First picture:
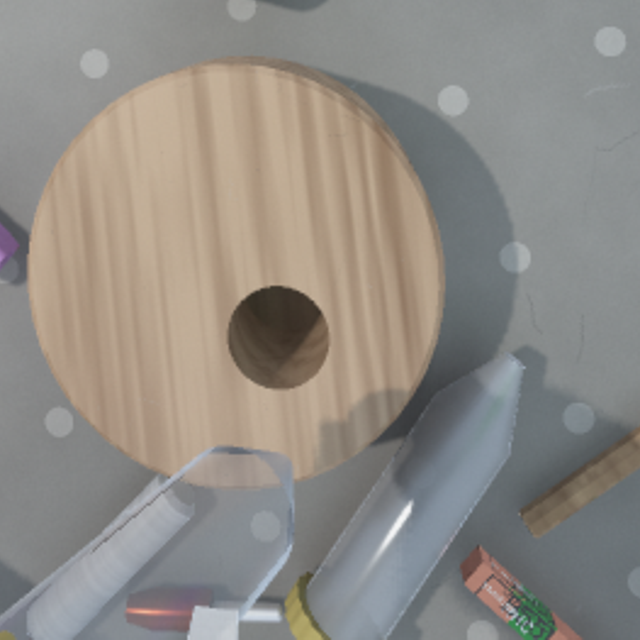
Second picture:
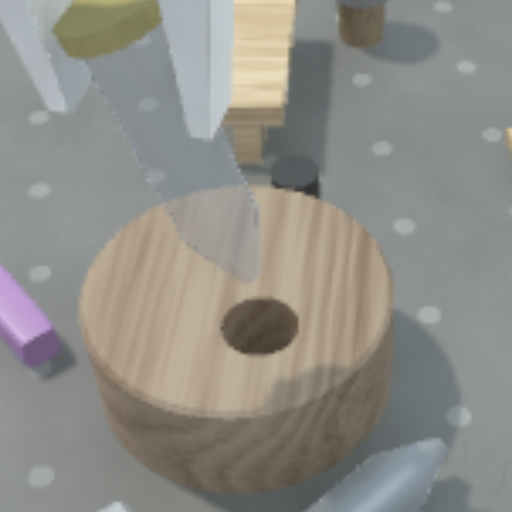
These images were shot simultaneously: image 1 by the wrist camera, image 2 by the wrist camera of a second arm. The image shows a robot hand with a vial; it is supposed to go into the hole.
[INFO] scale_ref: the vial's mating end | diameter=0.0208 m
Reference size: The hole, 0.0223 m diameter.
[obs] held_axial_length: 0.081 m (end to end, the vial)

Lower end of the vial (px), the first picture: [280, 467]
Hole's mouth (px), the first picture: [278, 337]
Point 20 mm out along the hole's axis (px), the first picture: [272, 375]
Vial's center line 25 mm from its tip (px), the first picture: [216, 532]
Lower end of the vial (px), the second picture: [249, 277]
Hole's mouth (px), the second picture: [260, 326]
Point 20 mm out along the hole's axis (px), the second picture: [255, 278]
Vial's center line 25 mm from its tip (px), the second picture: [210, 203]
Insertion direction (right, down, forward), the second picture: [0.02, 0.64, 0.77]
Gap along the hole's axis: 32.8 mm
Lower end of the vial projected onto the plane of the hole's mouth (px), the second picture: [258, 356]
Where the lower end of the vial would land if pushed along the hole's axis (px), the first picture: [288, 390]
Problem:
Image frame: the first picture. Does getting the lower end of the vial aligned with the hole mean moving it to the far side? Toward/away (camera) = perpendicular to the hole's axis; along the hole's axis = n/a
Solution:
No
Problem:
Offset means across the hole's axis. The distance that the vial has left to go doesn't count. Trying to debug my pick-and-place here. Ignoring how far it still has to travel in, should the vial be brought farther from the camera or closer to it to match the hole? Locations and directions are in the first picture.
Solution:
Closer
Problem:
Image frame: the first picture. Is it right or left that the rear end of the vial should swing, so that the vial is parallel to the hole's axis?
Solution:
Right
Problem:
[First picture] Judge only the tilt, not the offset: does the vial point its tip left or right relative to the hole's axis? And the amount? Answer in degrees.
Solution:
20° right
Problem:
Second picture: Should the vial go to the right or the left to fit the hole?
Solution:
It should go to the right.
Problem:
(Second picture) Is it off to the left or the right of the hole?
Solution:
left
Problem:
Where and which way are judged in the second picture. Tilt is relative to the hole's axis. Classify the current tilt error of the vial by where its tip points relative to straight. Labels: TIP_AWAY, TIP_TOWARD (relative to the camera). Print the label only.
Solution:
TIP_TOWARD
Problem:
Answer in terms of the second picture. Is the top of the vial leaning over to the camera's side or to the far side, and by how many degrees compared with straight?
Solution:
To the far side, 10 degrees.
